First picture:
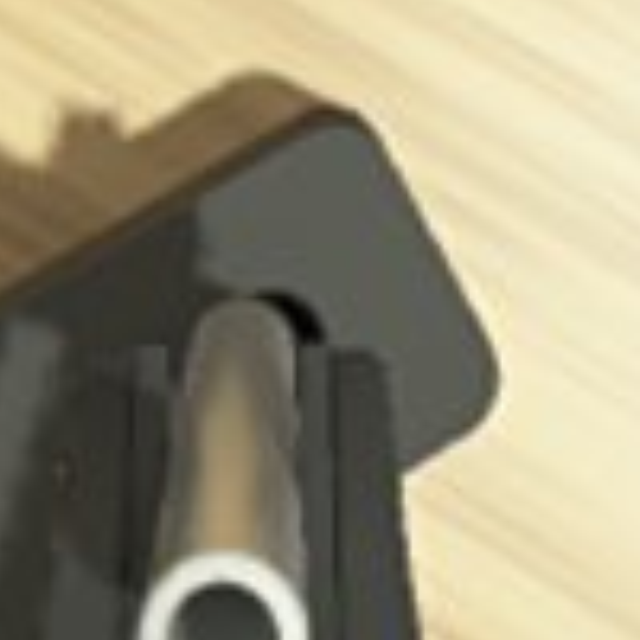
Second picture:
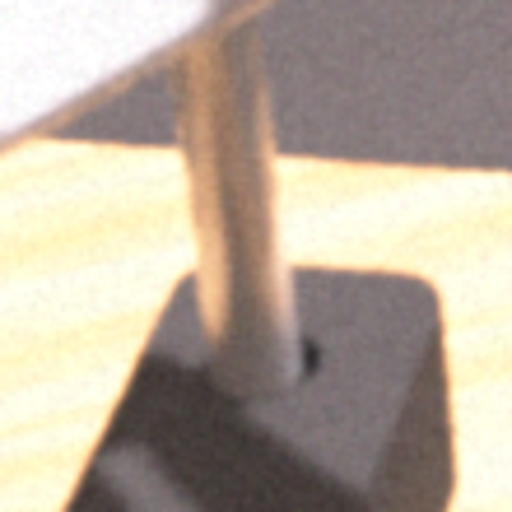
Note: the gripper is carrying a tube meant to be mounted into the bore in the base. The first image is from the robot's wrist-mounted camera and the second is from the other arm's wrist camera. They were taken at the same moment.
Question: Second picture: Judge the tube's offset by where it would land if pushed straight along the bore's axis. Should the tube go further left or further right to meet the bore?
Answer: right
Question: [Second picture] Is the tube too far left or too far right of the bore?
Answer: left
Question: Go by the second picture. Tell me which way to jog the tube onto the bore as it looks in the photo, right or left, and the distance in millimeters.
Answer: Right, 1.3 millimeters
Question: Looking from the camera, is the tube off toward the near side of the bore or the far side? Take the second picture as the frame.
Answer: Near side
